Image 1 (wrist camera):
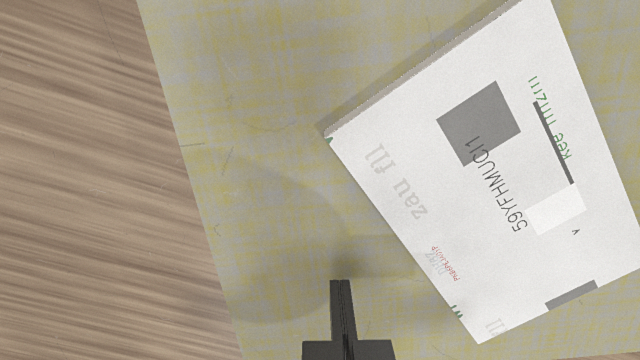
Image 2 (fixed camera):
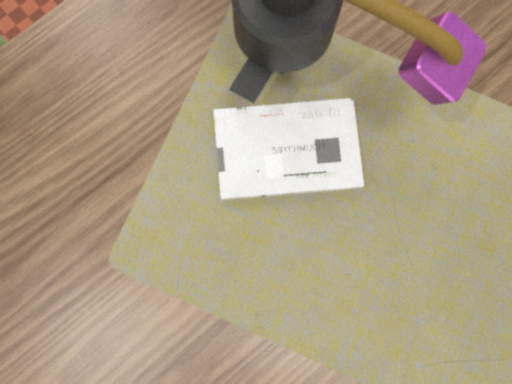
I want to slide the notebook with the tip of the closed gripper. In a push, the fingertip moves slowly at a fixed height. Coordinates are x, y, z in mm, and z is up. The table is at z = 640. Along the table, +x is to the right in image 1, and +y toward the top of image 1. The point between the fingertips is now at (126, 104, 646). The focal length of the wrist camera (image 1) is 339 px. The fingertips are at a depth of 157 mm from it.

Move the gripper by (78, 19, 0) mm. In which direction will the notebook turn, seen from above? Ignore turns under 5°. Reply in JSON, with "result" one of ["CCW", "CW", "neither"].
{"result": "CCW"}
